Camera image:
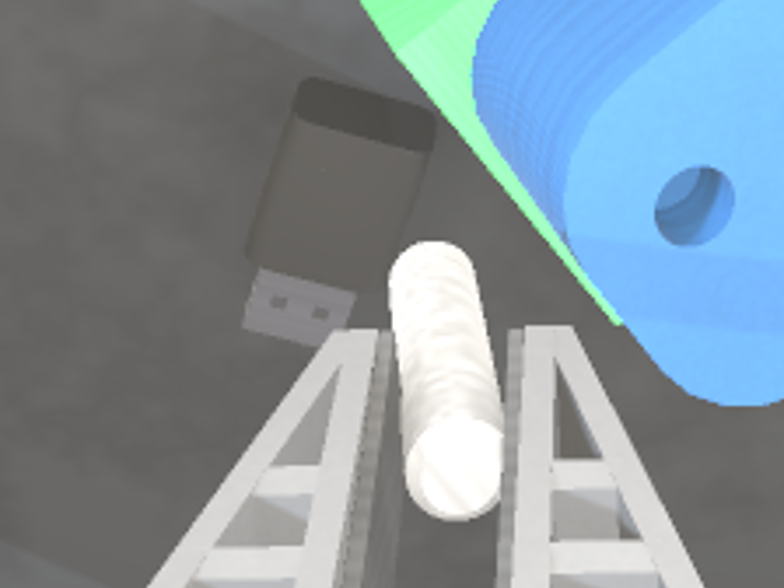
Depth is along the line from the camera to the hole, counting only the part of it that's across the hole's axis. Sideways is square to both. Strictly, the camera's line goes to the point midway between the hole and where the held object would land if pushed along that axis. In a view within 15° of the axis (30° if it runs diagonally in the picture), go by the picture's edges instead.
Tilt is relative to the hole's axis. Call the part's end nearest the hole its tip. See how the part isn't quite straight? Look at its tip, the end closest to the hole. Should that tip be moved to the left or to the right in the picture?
Left

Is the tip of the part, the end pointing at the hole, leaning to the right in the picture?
Yes

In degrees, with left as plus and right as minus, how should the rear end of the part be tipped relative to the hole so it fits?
-6.3°

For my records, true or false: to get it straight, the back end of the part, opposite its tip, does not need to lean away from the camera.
False

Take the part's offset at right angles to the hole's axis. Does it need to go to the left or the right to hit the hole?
right
